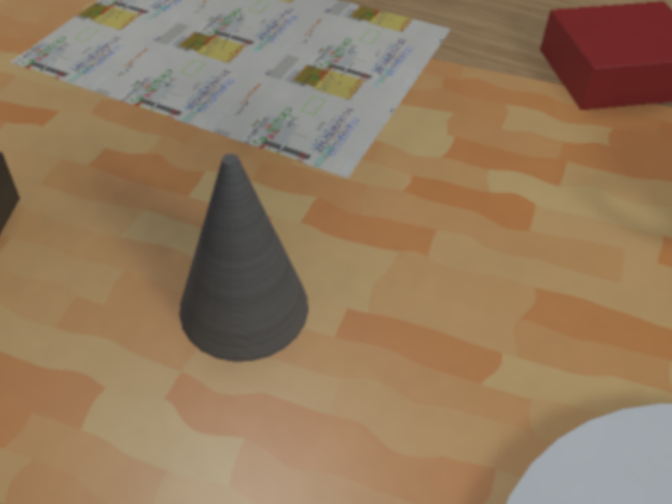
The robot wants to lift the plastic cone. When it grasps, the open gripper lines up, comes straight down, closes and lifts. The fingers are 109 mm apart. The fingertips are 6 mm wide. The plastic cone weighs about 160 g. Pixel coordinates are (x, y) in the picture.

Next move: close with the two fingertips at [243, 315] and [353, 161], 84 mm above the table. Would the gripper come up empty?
Yes.
